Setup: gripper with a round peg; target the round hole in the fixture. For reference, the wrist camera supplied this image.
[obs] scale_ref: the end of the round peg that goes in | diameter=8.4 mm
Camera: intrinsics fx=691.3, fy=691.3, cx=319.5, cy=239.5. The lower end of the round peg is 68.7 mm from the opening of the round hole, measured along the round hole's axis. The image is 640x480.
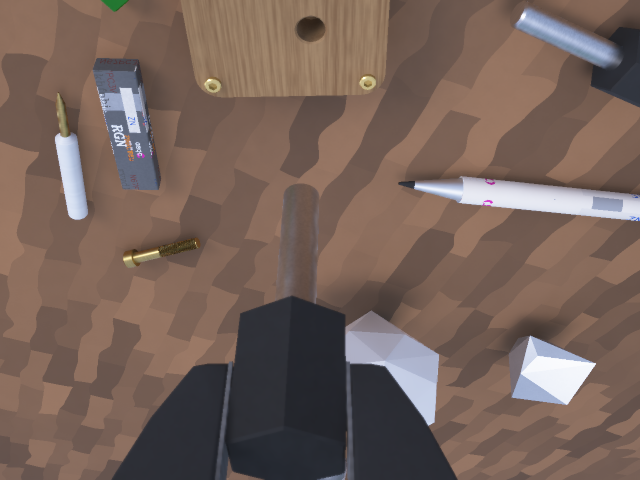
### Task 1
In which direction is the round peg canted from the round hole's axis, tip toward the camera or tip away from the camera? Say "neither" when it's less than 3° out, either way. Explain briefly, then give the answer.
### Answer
If it were straight, the round peg would be seen about 45° from end-on
It's seen about 44° from end-on
Its rear end leans 45 - 44 = 1° toward the camera, so its tip points away from the camera
Answer: neither
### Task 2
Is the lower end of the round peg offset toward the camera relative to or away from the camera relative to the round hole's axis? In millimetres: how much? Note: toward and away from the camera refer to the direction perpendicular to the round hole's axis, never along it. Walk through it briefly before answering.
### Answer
Tip at (301, 194), round hole at (311, 30)
Gap along the axis ≈ 68.7 mm
Pushed straight in, it lands at (305, 30)
Its miss has a component of 0.5 px away from the camera
Scale that way ≈ 2.96 px/mm
Offset = 0.5 / 2.96 = 0.2 mm
Answer: away, 0.2 mm
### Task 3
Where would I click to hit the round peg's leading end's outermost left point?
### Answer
(286, 193)
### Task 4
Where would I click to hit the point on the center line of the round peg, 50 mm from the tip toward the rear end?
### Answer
(290, 383)
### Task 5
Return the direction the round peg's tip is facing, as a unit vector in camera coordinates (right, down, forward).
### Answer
[0.02, -0.74, 0.67]
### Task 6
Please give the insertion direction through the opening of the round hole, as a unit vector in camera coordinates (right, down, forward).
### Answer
[0.00, -0.75, 0.66]
